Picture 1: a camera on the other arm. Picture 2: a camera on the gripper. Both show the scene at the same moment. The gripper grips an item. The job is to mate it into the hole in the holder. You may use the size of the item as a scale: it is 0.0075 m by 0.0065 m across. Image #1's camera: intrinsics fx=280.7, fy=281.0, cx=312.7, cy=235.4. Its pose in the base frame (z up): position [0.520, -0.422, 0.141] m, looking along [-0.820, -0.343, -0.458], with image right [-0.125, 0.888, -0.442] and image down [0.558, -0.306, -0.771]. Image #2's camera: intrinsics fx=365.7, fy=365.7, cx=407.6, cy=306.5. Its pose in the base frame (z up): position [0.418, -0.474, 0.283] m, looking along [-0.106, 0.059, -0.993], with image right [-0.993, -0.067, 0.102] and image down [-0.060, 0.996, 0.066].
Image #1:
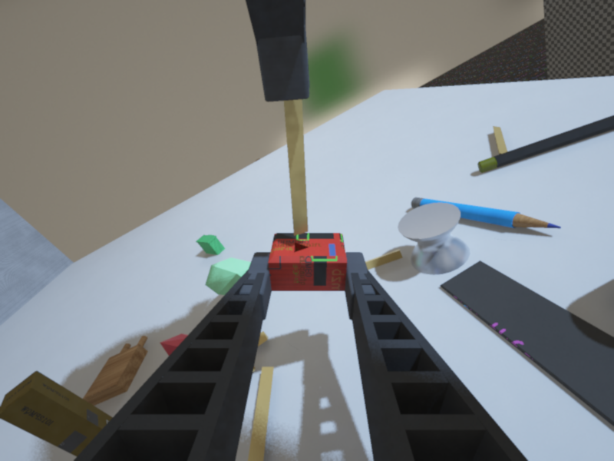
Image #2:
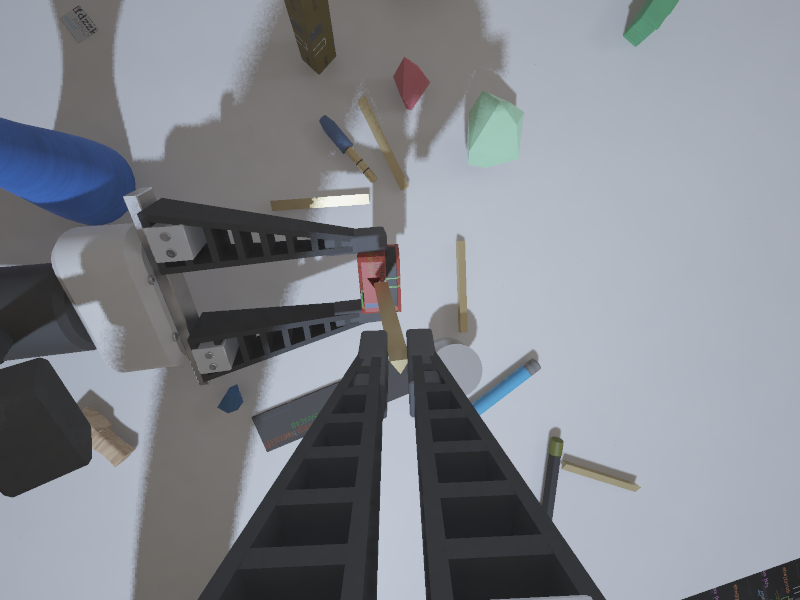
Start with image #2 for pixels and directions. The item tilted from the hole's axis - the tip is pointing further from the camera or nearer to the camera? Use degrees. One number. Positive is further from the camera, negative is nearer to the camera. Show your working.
If it were straight, the item would be seen about 27° from end-on
It's seen about 25° from end-on
Its rear end leans 27 - 25 = 2° nearer to the camera, so its tip points further from the camera
So: 2

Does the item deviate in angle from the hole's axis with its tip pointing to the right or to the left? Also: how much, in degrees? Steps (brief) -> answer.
Tip at [380, 285]
50 mm back along its center line: [392, 335]
If it were straight, that would be at [380, 339]
The difference has a component of 12.1 px to the right
At about 2.38 px/mm, that's 12.1 / 2.38 = 5.1 mm
Its rear end leans asin(5.1 / 50) = 6° that way, so its tip points to the left
So: Left, 6°
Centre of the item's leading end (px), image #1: [298, 231]
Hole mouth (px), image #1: [299, 247]
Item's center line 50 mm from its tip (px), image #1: [291, 116]
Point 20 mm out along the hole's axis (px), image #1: [298, 209]
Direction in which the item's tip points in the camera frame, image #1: [0.03, 0.88, 0.47]
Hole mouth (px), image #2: [374, 281]
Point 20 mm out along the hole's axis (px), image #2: [373, 298]
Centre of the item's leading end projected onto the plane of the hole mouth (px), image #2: [380, 280]
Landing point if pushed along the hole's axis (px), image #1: [299, 242]
